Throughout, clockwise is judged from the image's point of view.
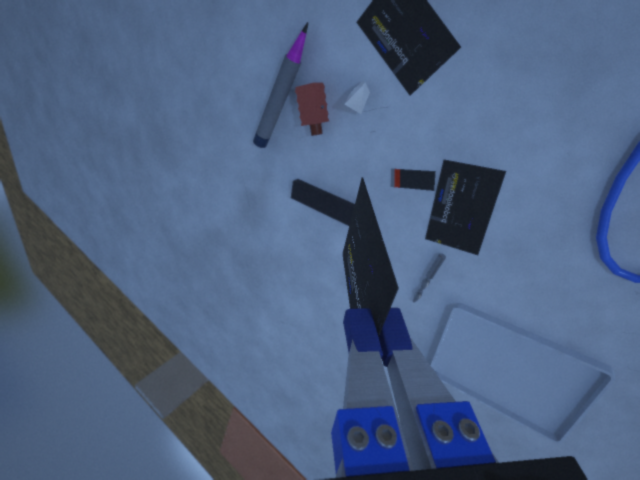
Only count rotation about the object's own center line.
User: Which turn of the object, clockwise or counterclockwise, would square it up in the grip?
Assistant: counterclockwise
